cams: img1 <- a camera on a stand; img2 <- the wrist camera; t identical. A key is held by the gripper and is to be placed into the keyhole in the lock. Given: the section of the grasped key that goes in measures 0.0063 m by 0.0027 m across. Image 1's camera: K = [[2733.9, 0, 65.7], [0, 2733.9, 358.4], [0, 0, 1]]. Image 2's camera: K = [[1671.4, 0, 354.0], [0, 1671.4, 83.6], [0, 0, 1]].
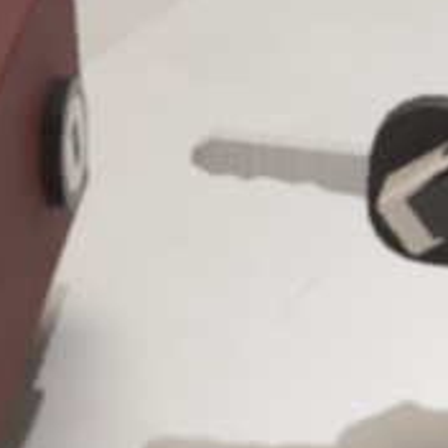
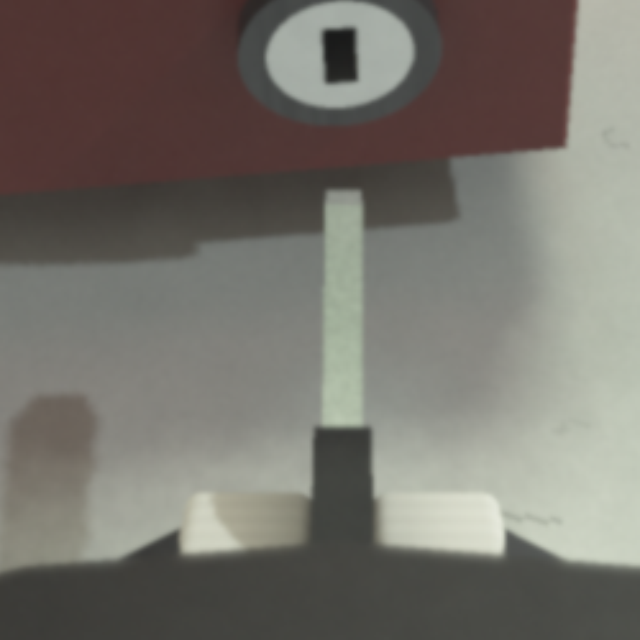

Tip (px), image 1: (192, 151)
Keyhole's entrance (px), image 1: (75, 143)
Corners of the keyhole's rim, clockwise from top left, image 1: (75, 115), (79, 159), (75, 171), (71, 126)
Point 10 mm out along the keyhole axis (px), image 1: (152, 145)
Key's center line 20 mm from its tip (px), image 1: (347, 170)
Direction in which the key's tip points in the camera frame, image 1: [-0.97, -0.13, 0.22]
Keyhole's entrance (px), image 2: (340, 55)
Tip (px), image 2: (343, 198)
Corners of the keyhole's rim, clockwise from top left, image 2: (320, 28), (356, 25), (359, 81), (324, 84)
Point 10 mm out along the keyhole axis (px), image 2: (349, 143)
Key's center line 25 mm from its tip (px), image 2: (342, 495)
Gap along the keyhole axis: 15 mm
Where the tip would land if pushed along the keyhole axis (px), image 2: (330, 58)
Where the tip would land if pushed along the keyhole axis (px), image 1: (74, 148)
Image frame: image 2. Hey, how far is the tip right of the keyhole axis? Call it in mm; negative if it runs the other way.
-1
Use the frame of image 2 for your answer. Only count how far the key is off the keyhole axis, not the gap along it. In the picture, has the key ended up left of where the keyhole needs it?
Yes
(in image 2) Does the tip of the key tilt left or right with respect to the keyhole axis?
Right
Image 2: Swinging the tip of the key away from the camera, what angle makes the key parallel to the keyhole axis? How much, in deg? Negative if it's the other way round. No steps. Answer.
3
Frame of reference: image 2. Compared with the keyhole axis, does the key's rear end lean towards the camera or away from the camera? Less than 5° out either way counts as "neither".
neither
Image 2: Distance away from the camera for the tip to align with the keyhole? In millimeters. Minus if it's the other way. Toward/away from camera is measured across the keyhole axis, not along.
0
